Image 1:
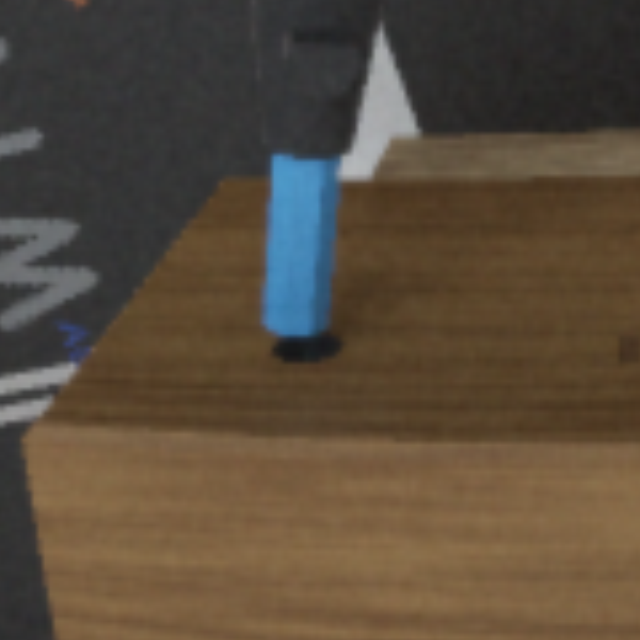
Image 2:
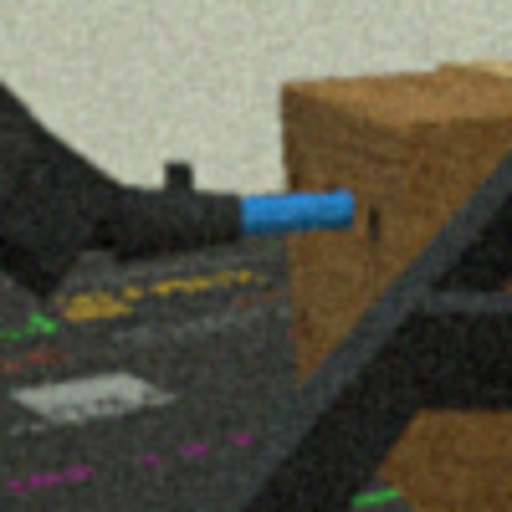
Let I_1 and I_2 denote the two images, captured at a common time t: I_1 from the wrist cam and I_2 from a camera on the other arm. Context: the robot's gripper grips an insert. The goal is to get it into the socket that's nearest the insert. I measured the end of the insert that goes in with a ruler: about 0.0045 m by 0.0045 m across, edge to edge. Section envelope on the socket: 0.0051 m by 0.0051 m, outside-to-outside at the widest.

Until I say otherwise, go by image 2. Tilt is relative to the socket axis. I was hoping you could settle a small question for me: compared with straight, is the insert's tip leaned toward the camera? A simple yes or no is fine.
Yes
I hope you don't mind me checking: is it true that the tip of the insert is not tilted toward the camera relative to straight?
No
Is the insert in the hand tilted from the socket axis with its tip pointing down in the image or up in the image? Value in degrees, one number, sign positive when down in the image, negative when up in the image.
2
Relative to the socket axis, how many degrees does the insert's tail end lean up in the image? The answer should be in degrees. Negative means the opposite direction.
2
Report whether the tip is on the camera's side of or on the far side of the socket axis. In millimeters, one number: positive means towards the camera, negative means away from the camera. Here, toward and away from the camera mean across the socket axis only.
0.5
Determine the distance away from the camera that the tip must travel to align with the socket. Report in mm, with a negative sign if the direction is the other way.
0.5
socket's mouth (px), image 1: [307, 347]
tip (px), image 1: [295, 323]
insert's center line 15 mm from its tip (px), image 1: [308, 130]
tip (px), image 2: [351, 210]
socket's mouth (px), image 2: [374, 223]
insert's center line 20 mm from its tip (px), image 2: [195, 219]
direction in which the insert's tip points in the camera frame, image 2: [0.97, -0.05, 0.23]
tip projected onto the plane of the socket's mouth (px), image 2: [373, 208]
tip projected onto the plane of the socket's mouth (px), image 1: [298, 359]
